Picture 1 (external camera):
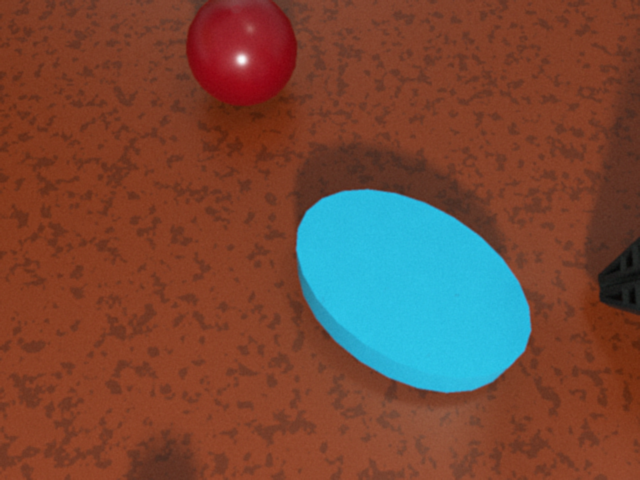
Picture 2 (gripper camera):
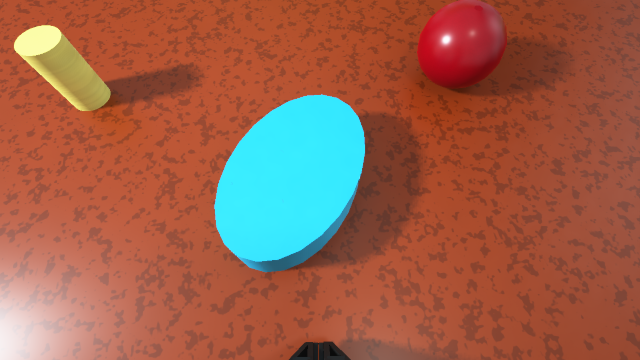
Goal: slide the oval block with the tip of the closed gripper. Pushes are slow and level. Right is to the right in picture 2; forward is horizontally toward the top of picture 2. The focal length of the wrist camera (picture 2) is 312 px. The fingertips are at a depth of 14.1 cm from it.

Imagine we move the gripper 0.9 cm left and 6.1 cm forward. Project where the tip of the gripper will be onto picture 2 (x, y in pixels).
(302, 220)

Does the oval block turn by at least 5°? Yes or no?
No
